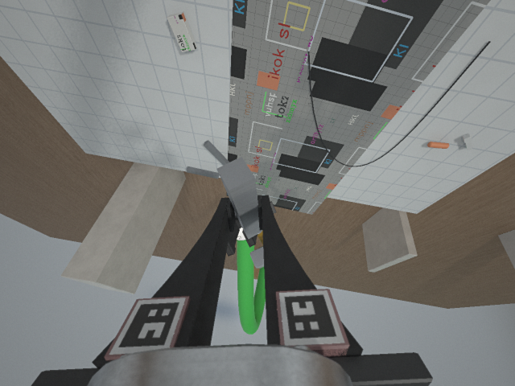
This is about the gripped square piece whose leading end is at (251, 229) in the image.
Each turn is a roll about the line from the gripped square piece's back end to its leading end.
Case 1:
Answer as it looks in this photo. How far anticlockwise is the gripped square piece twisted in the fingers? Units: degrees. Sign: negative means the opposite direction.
26

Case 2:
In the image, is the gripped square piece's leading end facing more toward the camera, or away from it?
away

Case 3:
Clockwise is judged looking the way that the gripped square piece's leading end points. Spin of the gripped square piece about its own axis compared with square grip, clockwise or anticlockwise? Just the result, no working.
anticlockwise

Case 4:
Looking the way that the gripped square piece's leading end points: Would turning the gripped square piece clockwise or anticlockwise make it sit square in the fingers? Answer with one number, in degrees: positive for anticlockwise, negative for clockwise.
-26
